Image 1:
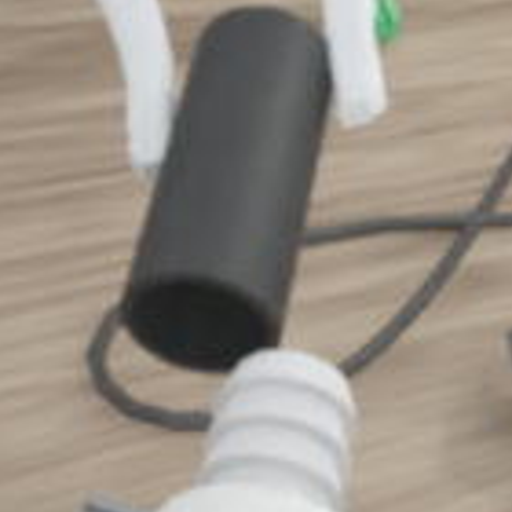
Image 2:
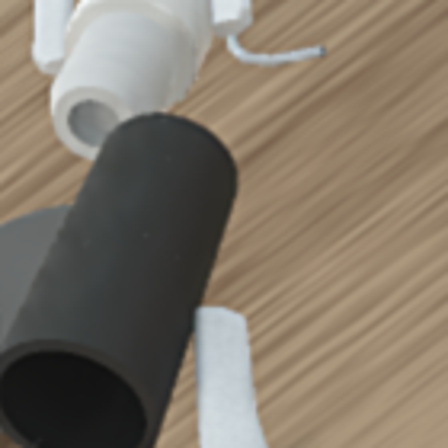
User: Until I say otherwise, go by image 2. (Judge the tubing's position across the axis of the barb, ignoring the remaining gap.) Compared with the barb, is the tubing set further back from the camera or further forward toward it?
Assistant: Further forward
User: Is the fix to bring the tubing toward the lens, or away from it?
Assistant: Away from the lens, 5.0 mm.
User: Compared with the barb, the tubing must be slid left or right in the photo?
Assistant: Left
